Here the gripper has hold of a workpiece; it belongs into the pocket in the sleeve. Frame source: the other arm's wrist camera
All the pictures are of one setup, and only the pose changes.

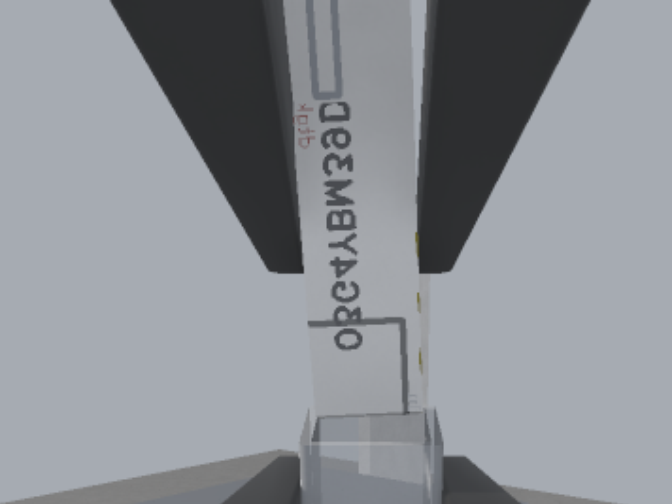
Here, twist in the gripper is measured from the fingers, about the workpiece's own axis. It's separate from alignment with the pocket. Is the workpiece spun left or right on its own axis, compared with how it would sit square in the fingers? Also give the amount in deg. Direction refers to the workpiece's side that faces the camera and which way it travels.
0°

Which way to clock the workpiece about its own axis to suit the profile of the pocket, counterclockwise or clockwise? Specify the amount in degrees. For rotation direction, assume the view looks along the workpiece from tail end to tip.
0°
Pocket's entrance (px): (371, 423)
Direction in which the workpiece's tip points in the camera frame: [0.05, 0.94, 0.35]

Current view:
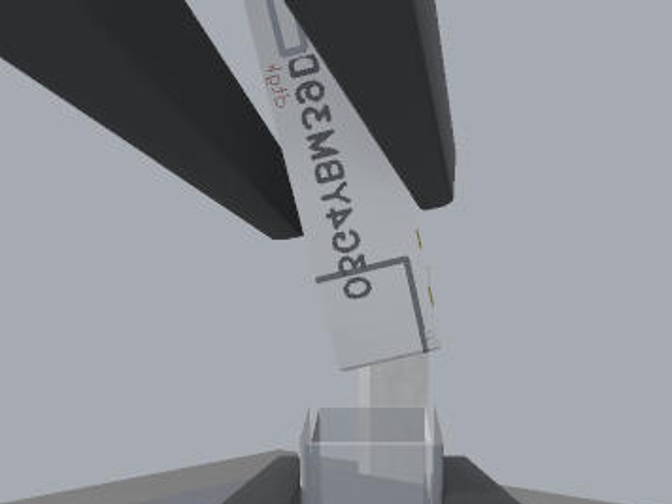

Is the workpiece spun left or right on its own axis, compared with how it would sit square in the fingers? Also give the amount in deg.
Right, 21°

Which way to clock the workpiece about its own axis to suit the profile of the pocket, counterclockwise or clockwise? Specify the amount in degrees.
Clockwise, 1°
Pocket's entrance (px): (371, 423)
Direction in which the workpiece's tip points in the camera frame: [0.23, 0.91, 0.35]

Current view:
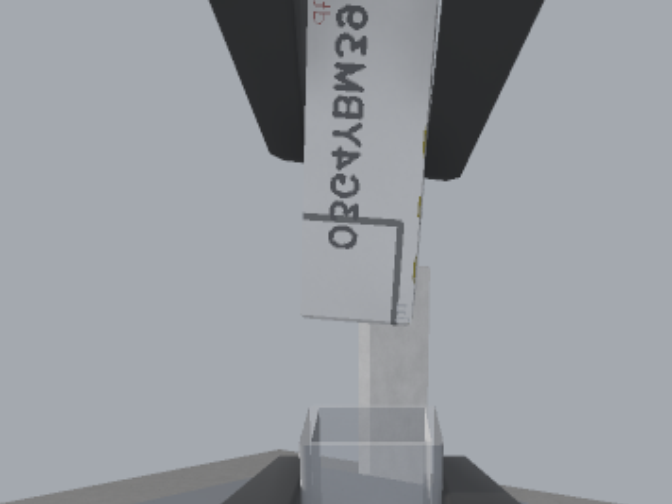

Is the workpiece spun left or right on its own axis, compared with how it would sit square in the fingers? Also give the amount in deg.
0°

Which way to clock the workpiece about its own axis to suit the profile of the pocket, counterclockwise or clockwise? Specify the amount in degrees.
Counterclockwise, 4°
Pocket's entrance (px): (371, 423)
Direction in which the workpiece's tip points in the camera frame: [-0.06, 0.92, 0.40]

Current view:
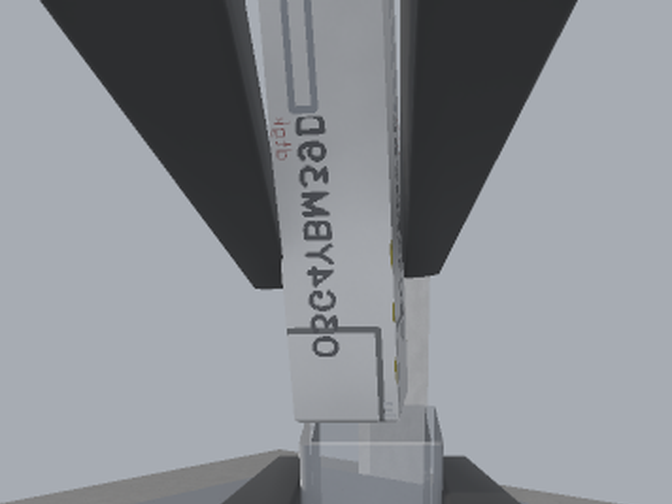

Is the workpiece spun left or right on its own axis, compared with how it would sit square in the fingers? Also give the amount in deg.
Left, 10°

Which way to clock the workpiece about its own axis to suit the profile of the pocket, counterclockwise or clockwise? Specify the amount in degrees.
Counterclockwise, 7°
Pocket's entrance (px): (371, 423)
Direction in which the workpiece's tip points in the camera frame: [0.05, 0.94, 0.35]

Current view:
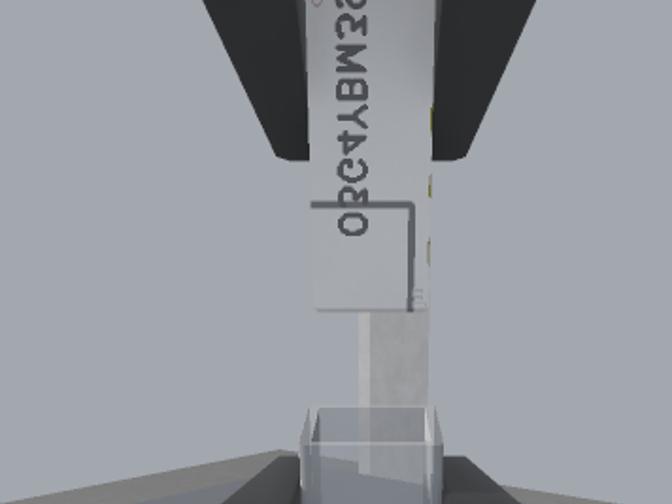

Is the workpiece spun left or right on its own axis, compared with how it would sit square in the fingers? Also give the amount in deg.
0°

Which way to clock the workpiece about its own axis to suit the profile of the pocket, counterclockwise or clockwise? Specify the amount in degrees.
0°
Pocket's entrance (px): (371, 423)
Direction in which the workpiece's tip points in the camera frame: [0.00, 0.94, 0.34]

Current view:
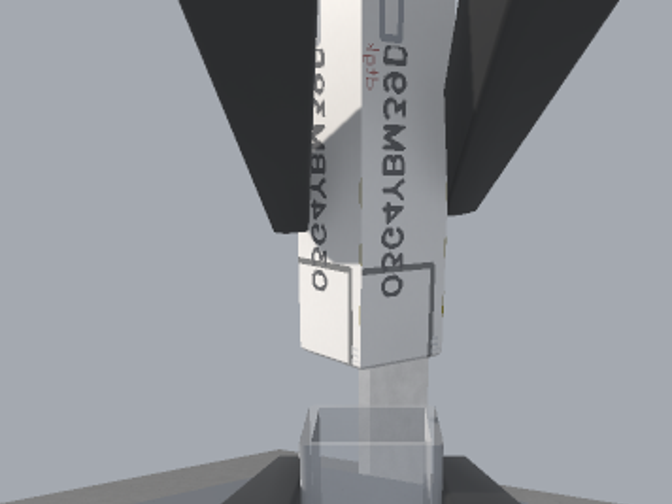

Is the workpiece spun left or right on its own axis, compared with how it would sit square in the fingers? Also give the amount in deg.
Right, 26°
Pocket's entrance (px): (371, 423)
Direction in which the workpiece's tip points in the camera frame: [-0.01, 0.94, 0.35]

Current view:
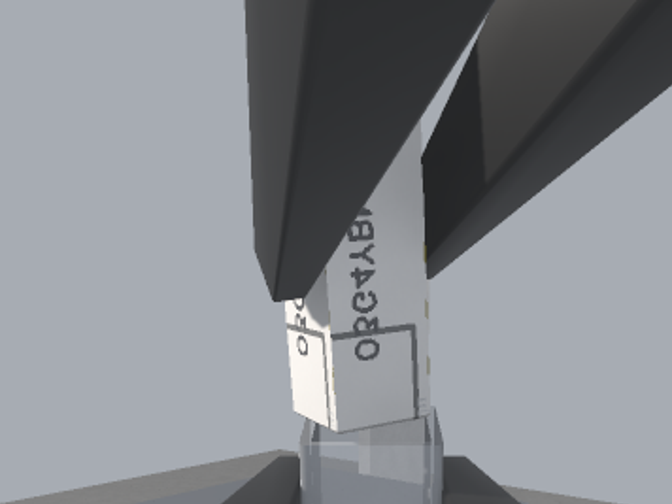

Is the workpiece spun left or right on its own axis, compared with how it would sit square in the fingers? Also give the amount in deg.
0°

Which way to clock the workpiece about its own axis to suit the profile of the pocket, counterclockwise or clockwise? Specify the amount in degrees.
Clockwise, 29°
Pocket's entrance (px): (371, 423)
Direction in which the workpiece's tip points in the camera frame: [0.05, 0.95, 0.30]
